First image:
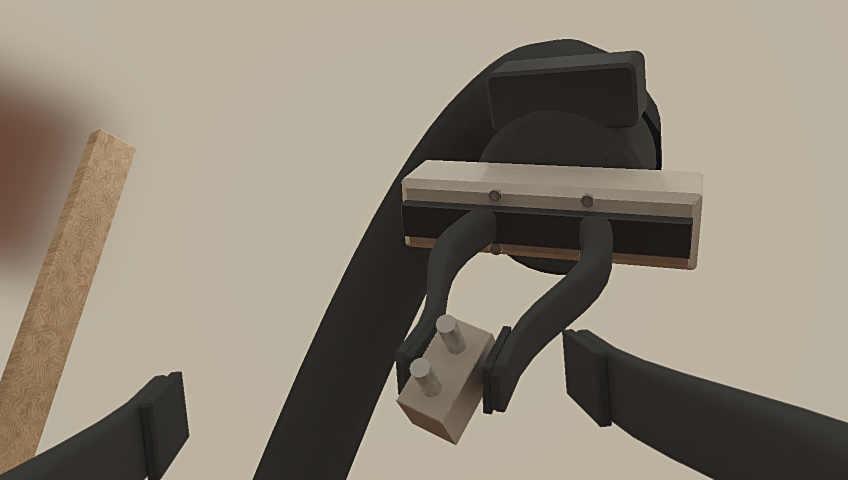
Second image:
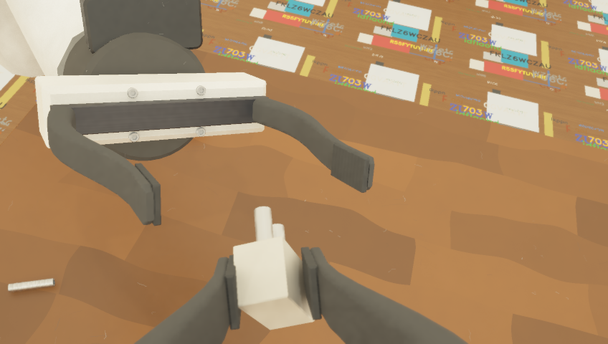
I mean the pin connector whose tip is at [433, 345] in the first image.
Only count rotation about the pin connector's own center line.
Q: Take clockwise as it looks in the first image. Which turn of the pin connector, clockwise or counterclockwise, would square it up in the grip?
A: Counterclockwise

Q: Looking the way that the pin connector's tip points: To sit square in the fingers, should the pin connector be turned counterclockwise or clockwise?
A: Clockwise

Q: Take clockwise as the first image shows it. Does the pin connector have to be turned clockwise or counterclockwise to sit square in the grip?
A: Counterclockwise

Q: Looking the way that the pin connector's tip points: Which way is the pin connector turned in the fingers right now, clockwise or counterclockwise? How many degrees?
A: Counterclockwise, 16.4°
